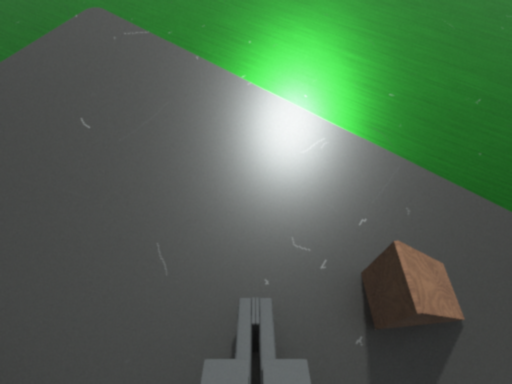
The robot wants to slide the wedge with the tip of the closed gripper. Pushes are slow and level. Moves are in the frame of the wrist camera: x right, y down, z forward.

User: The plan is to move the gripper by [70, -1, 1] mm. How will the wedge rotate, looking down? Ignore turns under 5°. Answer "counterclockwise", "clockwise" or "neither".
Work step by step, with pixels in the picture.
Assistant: The push goes from [255, 311] to [391, 307].
In the picture, it goes mostly right.
The center of mass is at [410, 289]. Projected to the push's height, it's at [403, 293].
The push's line passes below the center of mass.
Pushing right, below the center of mass, turns it counterclockwise.
Answer: counterclockwise

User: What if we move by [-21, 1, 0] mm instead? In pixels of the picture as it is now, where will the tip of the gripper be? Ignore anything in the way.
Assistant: [213, 313]

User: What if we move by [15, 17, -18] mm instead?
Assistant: [288, 363]
